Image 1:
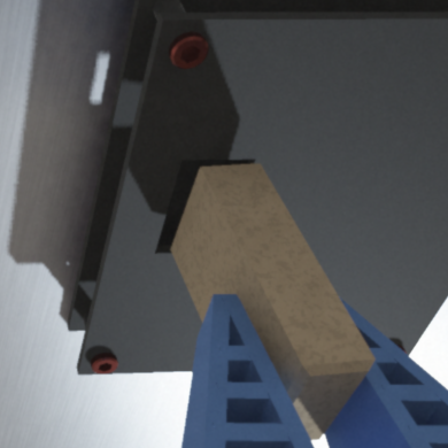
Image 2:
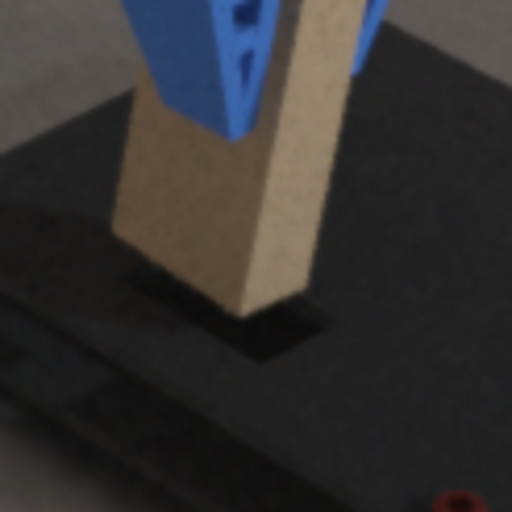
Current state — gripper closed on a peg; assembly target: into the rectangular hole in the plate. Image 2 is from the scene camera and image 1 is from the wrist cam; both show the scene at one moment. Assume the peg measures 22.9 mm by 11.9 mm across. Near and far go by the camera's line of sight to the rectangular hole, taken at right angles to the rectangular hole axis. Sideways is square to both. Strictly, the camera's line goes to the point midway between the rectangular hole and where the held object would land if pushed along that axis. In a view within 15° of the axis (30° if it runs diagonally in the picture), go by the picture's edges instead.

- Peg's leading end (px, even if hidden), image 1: [211, 204]
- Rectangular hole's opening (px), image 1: [202, 208]
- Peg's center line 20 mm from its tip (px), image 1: [249, 280]
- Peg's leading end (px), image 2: [206, 267]
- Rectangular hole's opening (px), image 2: [227, 299]
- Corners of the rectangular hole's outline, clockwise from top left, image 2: [114, 277], [194, 235], [341, 321], [260, 366]
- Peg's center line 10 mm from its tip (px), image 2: [219, 199]
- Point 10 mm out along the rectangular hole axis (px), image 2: [233, 232]
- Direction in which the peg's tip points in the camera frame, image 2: [-0.09, 0.75, 0.66]
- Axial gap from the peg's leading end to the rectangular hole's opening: 3.0 mm
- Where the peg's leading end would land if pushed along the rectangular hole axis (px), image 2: [204, 286]
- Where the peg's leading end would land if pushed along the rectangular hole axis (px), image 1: [206, 194]

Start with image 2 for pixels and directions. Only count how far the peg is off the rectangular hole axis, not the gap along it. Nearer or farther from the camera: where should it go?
nearer

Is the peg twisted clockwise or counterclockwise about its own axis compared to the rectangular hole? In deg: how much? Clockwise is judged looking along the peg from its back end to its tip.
1 degree clockwise

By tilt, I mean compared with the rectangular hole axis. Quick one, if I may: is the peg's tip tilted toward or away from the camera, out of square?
Toward

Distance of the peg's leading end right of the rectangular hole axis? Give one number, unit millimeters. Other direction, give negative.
-3.0

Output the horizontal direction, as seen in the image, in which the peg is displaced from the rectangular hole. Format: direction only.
left

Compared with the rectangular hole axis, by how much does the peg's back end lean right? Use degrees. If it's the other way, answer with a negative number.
5

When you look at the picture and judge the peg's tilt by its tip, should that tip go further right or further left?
The tip should go further right.

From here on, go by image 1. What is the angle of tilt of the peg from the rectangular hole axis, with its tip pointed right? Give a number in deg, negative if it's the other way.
-3

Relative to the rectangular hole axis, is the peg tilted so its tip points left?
Yes
